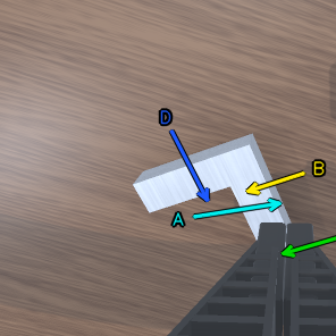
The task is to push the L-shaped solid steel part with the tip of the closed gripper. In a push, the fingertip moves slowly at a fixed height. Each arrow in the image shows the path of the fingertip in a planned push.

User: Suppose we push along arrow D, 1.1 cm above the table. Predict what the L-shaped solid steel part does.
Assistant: It slides, and turns counterclockwise by about 15° (seen from above).
